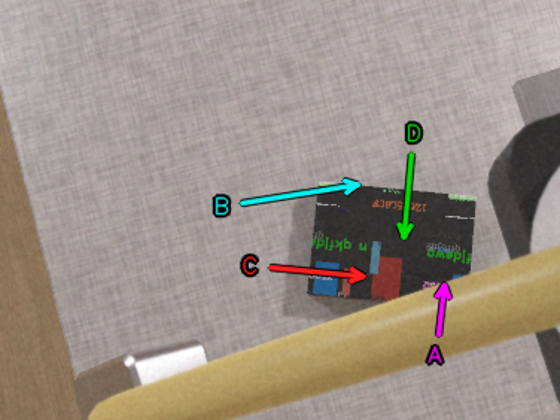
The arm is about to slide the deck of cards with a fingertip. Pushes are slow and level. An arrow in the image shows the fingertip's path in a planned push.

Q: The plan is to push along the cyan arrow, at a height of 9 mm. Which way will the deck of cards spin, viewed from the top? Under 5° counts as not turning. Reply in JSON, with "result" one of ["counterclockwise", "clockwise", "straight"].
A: {"result": "clockwise"}
